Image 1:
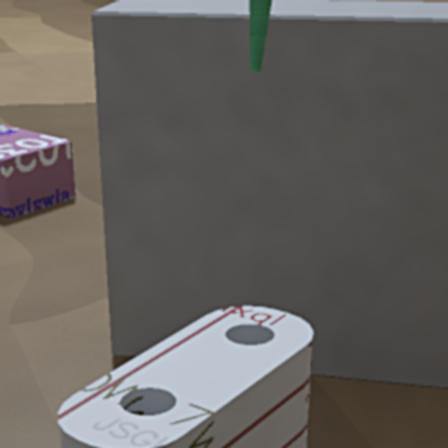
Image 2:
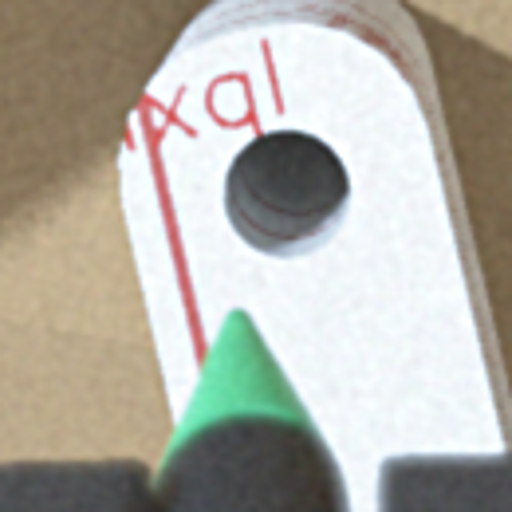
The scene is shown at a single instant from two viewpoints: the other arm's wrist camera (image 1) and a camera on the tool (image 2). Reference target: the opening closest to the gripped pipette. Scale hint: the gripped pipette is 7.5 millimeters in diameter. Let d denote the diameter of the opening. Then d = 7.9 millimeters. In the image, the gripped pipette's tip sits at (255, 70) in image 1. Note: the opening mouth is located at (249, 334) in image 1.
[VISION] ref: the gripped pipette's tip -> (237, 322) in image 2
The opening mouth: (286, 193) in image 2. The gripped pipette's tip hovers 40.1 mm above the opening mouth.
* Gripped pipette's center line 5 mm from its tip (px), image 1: (258, 32)
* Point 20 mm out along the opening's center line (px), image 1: (252, 212)
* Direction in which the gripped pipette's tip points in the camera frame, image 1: [-0.04, 0.84, 0.54]
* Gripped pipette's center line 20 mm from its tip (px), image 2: (244, 419)
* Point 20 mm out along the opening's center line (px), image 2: (268, 254)
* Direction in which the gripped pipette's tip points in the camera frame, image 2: [-0.09, 0.03, 1.00]
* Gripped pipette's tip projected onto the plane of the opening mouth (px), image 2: (279, 186)
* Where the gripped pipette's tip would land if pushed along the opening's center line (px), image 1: (250, 332)
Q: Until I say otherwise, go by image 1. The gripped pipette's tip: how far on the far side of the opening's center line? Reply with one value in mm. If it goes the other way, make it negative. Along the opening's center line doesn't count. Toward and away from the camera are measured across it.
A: 0.6
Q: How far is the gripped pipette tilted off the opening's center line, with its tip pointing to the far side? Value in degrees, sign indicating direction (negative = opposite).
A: 3
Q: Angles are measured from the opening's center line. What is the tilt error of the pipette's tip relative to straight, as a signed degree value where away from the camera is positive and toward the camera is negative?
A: +3°
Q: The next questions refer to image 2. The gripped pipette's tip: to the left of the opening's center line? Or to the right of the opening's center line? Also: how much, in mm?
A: 0.4 mm left
